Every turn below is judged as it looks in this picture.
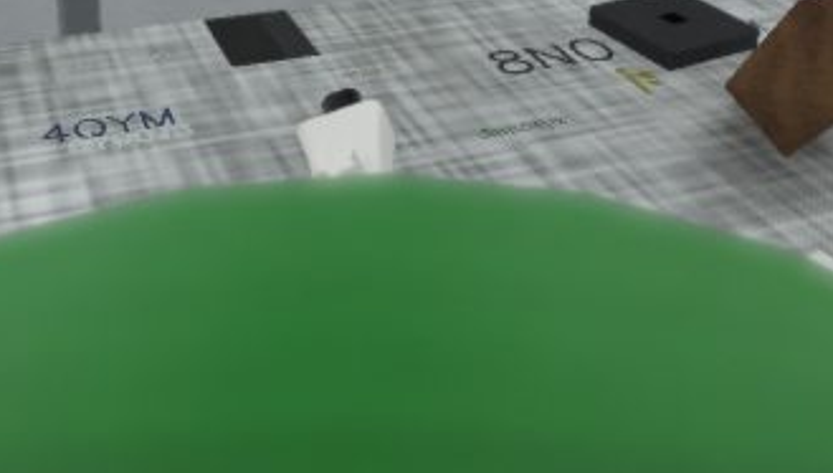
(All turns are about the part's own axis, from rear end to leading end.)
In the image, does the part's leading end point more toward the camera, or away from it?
Away
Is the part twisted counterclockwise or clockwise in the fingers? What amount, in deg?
Counterclockwise, 19 deg
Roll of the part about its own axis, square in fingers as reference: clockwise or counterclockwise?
Counterclockwise
